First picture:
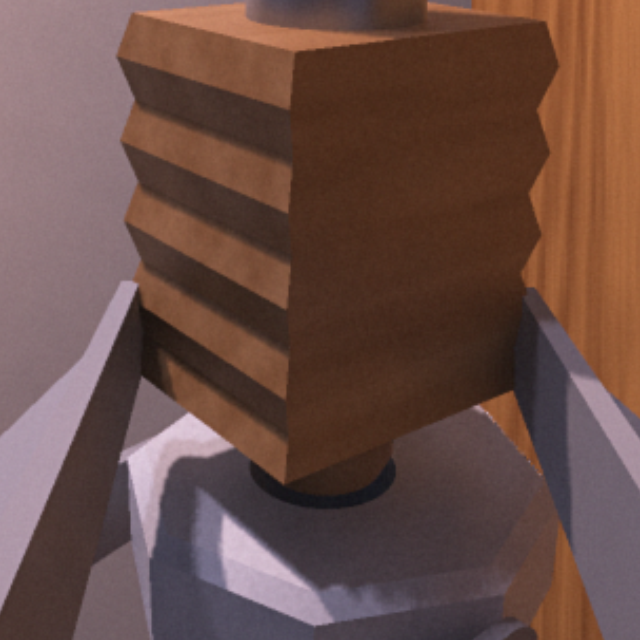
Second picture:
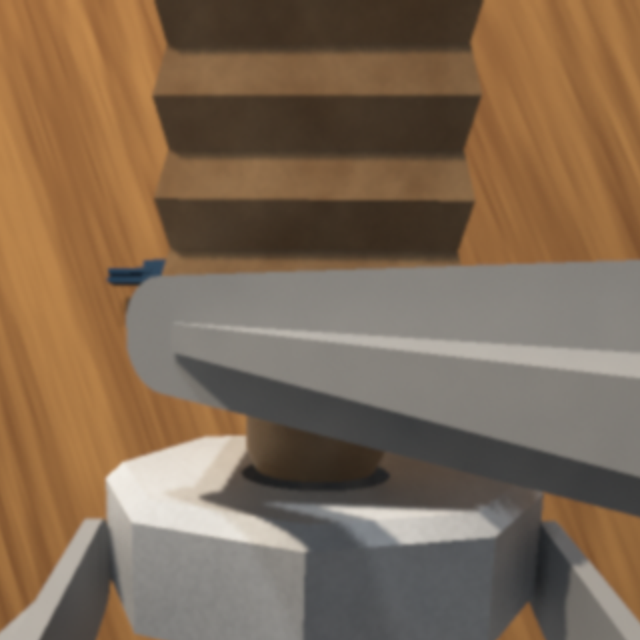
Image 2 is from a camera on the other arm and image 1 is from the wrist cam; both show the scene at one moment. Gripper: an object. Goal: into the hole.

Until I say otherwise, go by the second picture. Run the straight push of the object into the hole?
Yes. It's lined up and straight, so slide it straight in.
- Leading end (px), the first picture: (322, 462)
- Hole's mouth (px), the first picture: (322, 466)
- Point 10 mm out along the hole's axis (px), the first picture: (324, 398)
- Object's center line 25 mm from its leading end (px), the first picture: (327, 285)
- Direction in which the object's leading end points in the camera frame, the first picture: [-0.01, 0.94, 0.35]
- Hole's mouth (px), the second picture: (315, 473)
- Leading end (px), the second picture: (315, 468)
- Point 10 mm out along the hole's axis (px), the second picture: (317, 396)
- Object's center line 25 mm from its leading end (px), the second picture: (320, 270)
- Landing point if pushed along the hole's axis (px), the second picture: (315, 473)
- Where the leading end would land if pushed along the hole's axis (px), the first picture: (322, 466)
